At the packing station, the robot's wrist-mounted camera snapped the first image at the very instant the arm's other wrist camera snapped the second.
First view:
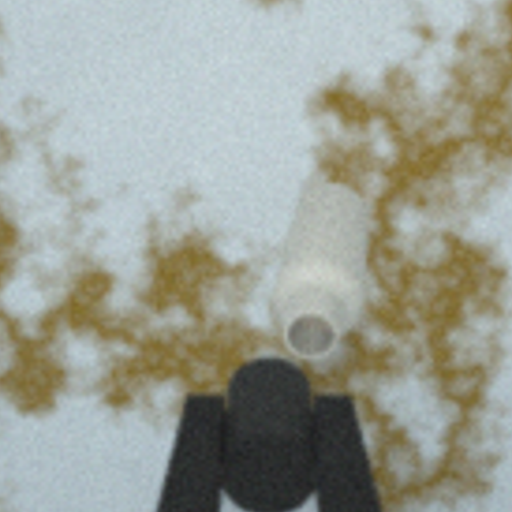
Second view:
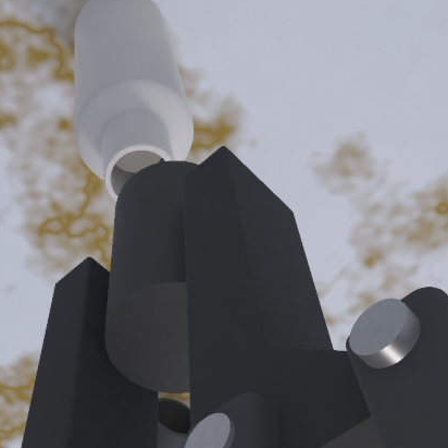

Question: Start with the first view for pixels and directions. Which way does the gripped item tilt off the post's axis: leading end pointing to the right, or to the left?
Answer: left
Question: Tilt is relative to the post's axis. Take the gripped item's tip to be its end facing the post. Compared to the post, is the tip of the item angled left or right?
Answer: Left.
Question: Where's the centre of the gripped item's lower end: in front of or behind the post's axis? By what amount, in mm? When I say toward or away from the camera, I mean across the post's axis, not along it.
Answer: behind, 2.6 mm
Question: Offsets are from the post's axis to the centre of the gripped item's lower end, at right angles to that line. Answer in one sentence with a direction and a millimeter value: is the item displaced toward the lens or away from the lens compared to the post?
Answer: It is displaced 2.6 mm away from the lens.
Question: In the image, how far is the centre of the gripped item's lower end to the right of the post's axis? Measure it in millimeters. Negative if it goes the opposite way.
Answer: -5.6
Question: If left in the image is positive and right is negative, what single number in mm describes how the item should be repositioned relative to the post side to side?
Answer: -5.6 mm
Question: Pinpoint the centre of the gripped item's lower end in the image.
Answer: (269, 394)
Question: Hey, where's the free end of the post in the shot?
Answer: (310, 335)
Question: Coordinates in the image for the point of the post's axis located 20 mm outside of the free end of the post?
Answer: (302, 383)
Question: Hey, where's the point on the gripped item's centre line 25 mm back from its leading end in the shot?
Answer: (269, 472)
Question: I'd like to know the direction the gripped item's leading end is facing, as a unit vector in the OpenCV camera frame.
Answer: [0.00, -0.38, 0.92]
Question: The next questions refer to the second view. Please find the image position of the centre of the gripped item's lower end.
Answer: (174, 212)
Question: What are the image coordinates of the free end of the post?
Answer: (140, 178)
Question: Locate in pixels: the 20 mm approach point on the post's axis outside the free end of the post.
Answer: (149, 242)
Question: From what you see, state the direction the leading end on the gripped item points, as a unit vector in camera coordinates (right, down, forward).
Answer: [0.02, -0.58, 0.81]
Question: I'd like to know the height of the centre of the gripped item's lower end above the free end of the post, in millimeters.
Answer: 21.7 mm
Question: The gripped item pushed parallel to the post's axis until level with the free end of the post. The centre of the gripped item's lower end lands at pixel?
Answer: (161, 145)
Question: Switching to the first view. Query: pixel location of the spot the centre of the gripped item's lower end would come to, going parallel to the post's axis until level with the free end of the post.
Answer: (281, 341)
